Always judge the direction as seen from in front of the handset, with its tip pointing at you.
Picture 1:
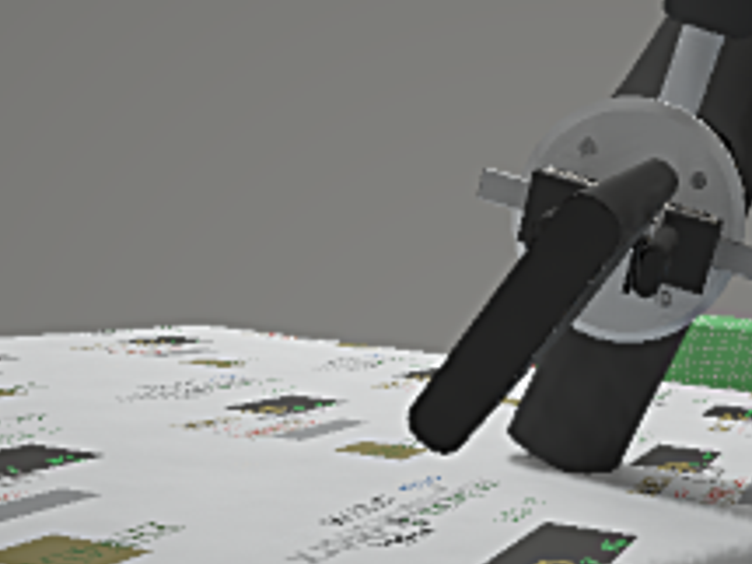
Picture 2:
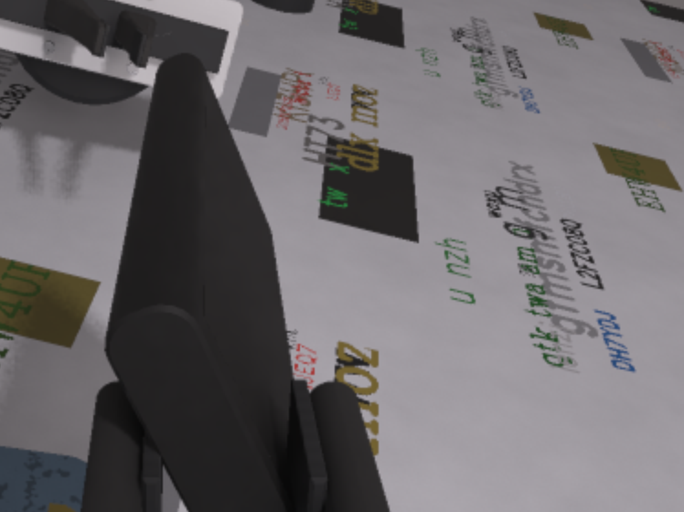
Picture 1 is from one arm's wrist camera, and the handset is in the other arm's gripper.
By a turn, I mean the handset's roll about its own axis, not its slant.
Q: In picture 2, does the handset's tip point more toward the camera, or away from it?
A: away

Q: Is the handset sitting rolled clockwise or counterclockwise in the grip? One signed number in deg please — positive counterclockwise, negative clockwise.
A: -23

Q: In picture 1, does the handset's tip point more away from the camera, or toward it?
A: toward
